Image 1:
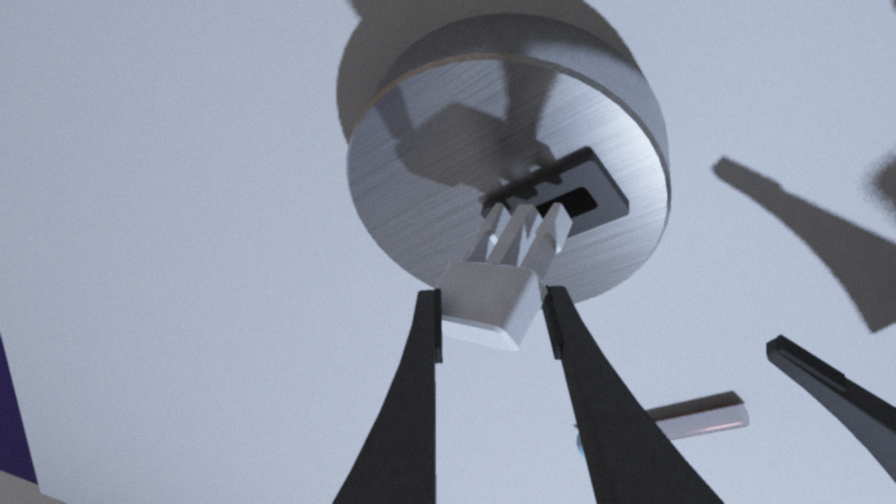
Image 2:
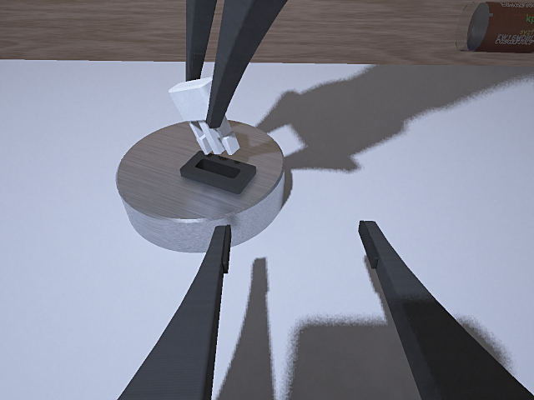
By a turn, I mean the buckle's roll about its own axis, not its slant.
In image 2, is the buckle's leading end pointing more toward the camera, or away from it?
away

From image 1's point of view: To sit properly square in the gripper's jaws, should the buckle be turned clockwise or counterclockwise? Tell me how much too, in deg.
clockwise, 36 degrees
